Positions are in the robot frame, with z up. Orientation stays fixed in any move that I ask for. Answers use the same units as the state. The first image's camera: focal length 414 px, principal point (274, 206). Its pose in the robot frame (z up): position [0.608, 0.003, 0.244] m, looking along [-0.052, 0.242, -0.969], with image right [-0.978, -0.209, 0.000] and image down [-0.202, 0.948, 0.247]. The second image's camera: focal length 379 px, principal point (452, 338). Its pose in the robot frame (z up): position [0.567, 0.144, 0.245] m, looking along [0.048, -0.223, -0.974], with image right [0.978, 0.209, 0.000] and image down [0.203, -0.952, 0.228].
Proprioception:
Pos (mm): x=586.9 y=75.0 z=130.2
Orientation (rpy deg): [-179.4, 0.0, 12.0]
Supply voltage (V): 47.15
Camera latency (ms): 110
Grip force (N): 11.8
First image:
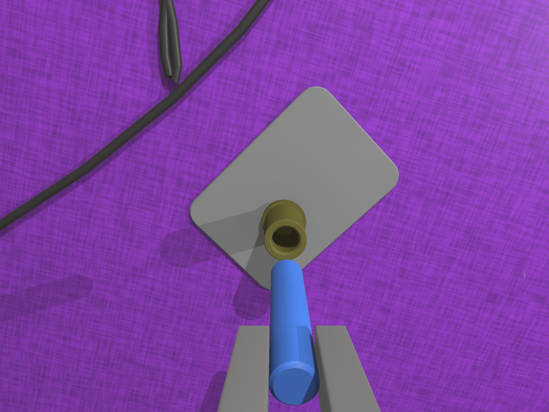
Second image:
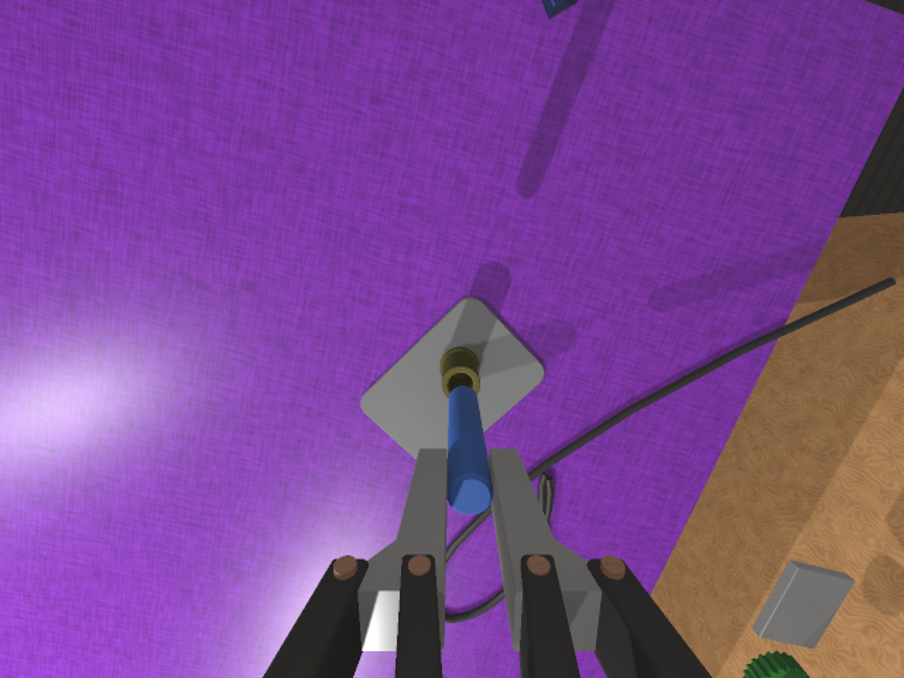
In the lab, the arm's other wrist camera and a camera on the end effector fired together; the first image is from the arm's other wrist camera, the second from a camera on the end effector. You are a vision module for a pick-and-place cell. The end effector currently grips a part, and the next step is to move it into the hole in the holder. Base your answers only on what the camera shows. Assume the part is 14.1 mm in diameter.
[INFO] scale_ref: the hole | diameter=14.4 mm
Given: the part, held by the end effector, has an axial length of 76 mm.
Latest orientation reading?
[-179.4, 0.0, 12.0]
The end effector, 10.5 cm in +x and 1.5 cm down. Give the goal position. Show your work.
Now at x=586.9 y=75.0 z=130.2
Move by x=105.0 y=0.0 z=-15.0
x: 586.9 + 105.0 = 691.9
y: 75.0 + 0.0 = 75.0
z: 130.2 - 15.0 = 115.2
=> x=691.9 y=75.0 z=115.2
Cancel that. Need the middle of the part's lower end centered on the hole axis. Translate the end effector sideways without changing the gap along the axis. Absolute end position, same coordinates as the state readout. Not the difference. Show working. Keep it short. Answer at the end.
Now at x=586.9 y=75.0 z=130.2
Move by x=0.7 y=-4.6 z=0.0
x: 586.9 + 0.7 = 587.6
y: 75.0 - 4.6 = 70.4
z: 130.2 + 0.0 = 130.2
=> x=587.6 y=70.4 z=130.2
